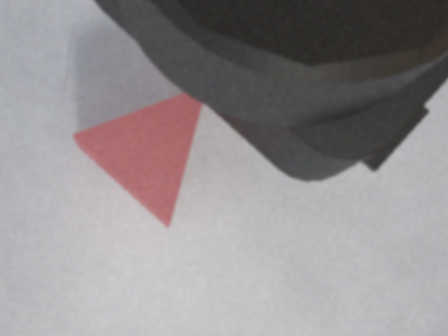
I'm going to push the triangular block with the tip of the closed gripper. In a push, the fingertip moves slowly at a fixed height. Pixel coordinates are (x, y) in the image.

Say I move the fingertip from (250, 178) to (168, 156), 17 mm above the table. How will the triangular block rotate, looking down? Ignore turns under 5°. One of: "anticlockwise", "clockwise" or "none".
none
